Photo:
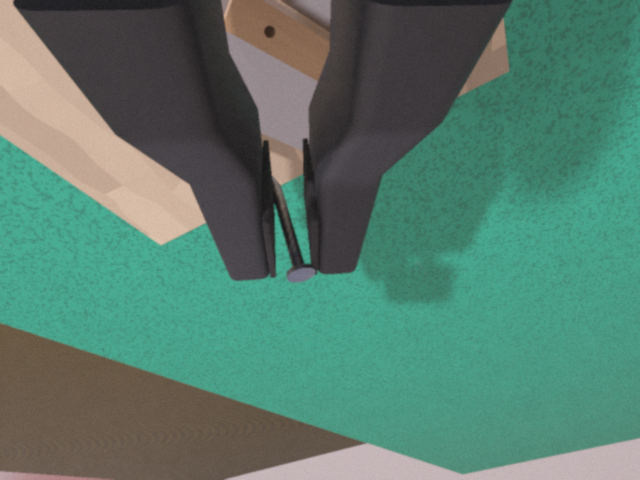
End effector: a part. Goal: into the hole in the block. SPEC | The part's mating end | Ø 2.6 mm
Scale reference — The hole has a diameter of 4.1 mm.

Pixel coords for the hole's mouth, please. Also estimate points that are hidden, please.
(269, 31)
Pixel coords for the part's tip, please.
(272, 176)
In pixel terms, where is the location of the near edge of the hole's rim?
(269, 25)
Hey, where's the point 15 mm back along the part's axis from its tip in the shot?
(287, 227)
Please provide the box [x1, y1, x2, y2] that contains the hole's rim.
[264, 25, 275, 38]
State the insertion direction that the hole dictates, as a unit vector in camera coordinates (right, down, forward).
[-0.12, -0.75, 0.65]
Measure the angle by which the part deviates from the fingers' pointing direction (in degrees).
98
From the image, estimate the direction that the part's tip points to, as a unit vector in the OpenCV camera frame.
[-0.28, -0.82, 0.51]
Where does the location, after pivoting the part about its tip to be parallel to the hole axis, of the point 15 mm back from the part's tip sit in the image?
(275, 222)
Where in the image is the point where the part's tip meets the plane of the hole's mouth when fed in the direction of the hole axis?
(266, 46)
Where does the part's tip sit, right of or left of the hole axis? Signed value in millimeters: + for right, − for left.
-1.5
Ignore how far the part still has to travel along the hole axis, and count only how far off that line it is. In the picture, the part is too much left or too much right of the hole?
Too much left
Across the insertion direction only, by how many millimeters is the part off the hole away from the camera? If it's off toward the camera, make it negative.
+4.8 mm
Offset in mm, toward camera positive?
-4.8 mm
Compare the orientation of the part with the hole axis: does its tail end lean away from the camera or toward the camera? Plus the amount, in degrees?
8° away
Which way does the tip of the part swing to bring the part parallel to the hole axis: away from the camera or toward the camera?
Away
